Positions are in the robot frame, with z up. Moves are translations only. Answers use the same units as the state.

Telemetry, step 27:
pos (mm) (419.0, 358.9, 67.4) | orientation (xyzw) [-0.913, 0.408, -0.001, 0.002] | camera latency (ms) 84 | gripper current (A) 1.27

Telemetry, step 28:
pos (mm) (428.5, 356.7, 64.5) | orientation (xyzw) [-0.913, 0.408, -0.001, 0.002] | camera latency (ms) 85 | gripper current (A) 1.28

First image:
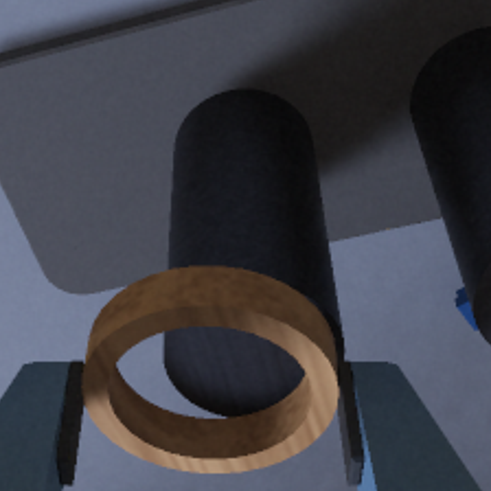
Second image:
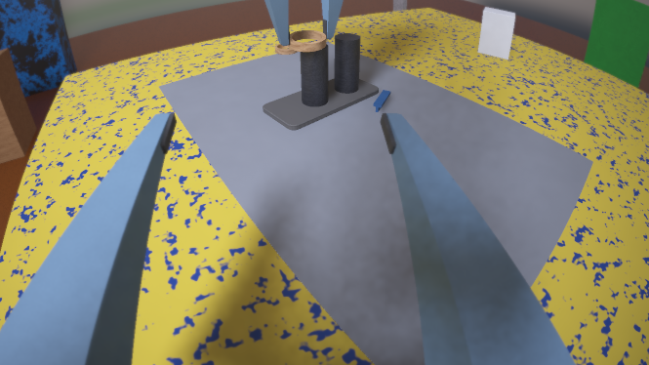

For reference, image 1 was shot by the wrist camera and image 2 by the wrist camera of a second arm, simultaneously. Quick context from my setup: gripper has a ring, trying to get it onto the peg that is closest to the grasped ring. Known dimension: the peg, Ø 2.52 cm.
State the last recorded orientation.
[-0.913, 0.408, -0.001, 0.002]
